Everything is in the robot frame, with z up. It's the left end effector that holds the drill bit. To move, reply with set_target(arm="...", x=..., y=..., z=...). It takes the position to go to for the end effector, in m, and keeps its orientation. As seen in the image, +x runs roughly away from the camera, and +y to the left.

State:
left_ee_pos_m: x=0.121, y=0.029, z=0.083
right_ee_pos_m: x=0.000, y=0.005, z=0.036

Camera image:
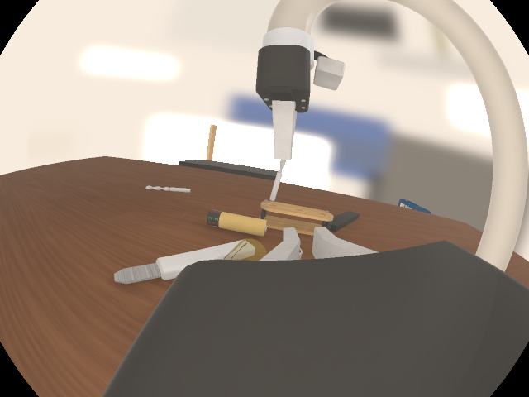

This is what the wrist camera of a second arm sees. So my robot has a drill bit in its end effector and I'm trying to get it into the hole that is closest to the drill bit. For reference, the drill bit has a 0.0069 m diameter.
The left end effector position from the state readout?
x=0.121, y=0.029, z=0.083
